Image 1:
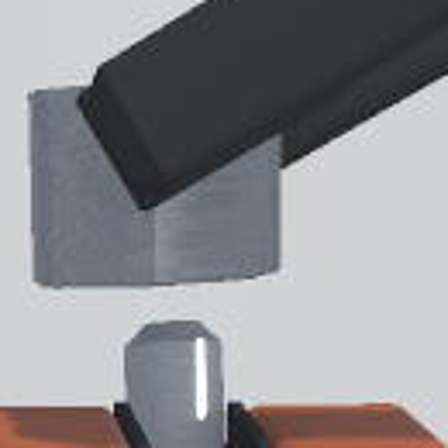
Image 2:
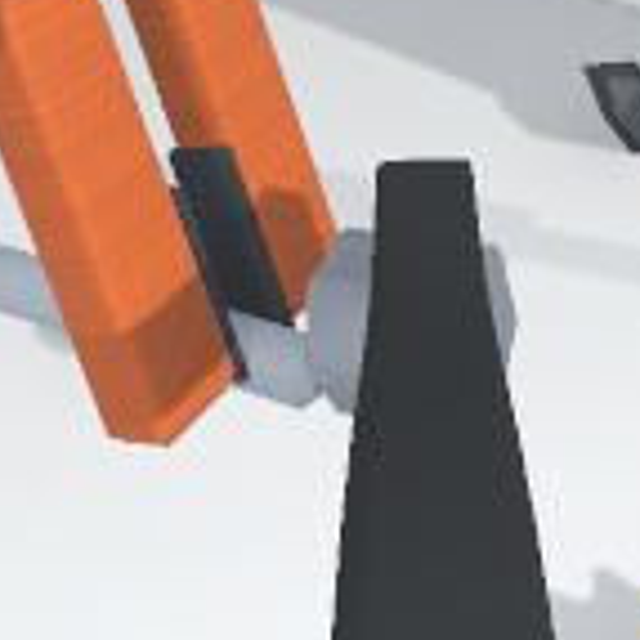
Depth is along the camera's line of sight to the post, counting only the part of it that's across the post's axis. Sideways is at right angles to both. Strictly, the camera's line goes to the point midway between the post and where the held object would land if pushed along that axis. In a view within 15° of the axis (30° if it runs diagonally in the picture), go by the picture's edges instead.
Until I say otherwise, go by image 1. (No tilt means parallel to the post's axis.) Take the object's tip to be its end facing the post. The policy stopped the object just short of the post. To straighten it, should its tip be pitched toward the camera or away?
Its tip should be pitched toward the camera.
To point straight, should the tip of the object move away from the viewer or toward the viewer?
toward
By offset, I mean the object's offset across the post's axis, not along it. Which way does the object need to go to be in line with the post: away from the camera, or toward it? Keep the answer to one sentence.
It needs to go away from the camera.
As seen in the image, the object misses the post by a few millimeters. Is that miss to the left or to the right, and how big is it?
To the left, 1.5 mm
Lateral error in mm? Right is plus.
-1.5 mm
